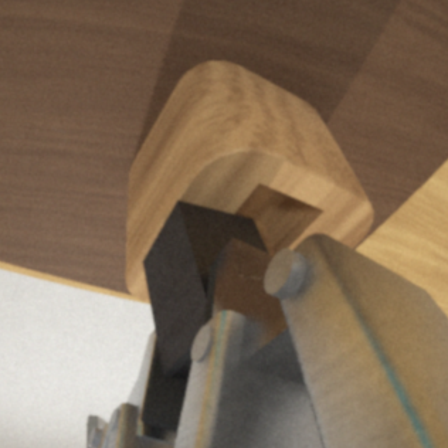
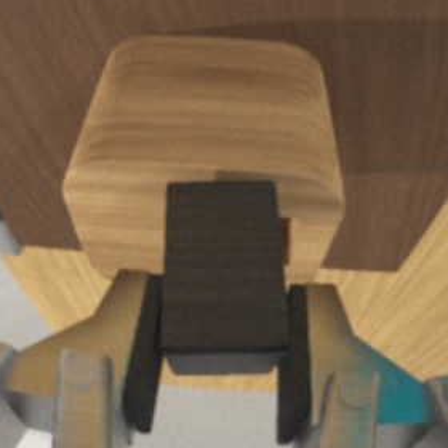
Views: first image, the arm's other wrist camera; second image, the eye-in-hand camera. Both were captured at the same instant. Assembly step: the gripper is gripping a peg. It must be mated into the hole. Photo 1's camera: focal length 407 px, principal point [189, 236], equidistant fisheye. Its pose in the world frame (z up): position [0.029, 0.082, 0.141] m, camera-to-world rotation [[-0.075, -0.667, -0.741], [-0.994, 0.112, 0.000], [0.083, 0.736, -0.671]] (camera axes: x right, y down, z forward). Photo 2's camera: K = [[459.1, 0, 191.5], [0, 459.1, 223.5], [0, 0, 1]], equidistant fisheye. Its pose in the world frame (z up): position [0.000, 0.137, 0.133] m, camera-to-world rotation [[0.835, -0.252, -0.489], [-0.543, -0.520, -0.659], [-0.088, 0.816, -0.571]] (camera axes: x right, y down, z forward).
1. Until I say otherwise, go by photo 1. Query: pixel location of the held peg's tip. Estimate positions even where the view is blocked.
[196, 237]
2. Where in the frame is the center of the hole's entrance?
[268, 225]
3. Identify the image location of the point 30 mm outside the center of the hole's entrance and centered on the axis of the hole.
[301, 345]
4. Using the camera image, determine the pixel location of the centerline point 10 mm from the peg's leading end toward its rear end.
[207, 273]
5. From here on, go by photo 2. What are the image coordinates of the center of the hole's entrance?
[253, 241]
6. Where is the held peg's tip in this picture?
[220, 206]
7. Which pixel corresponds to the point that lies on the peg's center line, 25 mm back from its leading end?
[223, 340]
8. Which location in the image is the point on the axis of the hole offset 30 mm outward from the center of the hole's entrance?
[249, 379]
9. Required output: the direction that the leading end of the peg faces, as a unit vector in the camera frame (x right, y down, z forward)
[0.00, -0.87, 0.49]
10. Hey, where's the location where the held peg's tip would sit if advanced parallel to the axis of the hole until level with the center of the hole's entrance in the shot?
[220, 195]
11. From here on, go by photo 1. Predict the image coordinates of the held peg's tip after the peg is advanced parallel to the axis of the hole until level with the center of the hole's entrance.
[195, 229]
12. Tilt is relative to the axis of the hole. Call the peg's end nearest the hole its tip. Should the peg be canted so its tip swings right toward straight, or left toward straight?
Right
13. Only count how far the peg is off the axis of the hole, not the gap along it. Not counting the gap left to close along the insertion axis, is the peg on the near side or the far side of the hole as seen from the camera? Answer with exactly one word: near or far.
near
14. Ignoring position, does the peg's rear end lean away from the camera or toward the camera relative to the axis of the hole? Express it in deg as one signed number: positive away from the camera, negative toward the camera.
0
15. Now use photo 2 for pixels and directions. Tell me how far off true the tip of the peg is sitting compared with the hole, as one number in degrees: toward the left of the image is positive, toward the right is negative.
4°
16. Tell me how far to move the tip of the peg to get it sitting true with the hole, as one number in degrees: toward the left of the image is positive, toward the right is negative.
-4°
